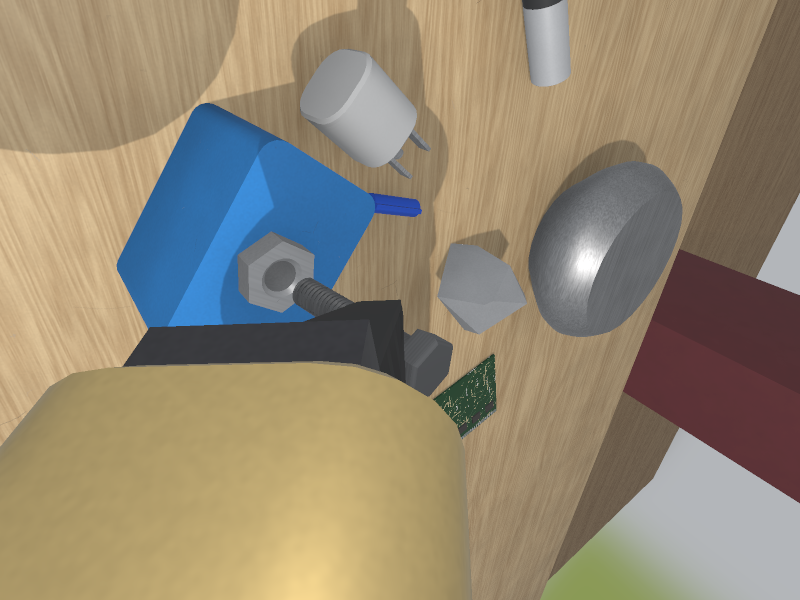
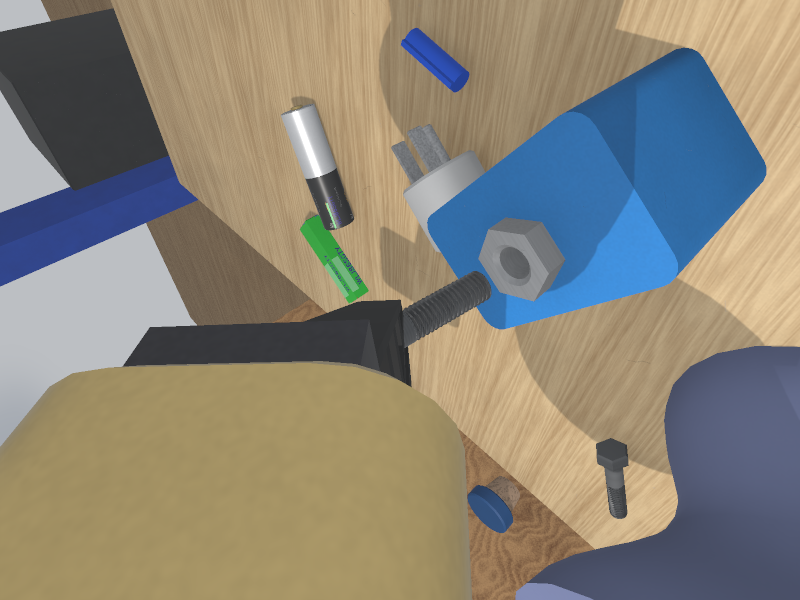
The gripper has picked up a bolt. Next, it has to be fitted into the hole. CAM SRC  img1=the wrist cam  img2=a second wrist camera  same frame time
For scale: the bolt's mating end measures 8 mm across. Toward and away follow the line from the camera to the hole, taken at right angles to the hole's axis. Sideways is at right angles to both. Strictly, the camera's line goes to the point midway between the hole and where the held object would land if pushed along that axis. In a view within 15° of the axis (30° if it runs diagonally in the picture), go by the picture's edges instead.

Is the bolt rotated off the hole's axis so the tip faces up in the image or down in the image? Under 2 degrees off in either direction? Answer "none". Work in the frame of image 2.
down
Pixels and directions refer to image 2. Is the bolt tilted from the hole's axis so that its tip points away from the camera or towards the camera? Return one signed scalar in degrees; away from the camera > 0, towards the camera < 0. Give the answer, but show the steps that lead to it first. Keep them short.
Tip at x=481, y=285
20 mm back along its center line: x=414, y=322
If it were straight, that would be at x=423, y=329
The difference has a component of 3.9 px away from the camera
At about 2.15 px/mm, that's 3.9 / 2.15 = 1.8 mm
Its tail end leans asin(1.8 / 20) = 5° that way, so its tip points towards the camera
Answer: -5
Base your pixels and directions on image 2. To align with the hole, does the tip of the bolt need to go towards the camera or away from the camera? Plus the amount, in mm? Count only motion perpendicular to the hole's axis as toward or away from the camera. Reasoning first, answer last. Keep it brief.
Image 2: tip at x=481, y=285, hole at x=511, y=265
Image 1: tip at x=304, y=291, hole at x=282, y=278
Let g be the gap along the axis, d the offset away from image 2's camera, and s the offset downward in image 2
s ≈ -0.8 mm
In image 2 it looks 8.4 mm out along the axis: 0.75 g + 0.67 d = 8.4
In image 1 it looks 6.2 mm out along the axis: 0.6 g - 0.39 d - 0.7 s = 6.2
Solving: g = 10.2 mm, d = 1.2 mm
Answer: 1.2 mm towards
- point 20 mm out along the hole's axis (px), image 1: x=319, y=313
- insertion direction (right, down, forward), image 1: [-0.61, -0.45, 0.66]
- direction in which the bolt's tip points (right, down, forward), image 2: [0.81, -0.43, 0.39]
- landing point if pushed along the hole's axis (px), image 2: x=506, y=265
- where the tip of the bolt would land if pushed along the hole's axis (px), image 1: x=286, y=274
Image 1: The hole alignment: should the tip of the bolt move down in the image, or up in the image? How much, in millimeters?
1.4 mm down
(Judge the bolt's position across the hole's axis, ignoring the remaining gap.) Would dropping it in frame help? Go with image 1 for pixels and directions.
Yes
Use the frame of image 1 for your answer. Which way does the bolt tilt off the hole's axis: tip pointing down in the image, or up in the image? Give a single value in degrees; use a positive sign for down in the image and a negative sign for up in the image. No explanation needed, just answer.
8
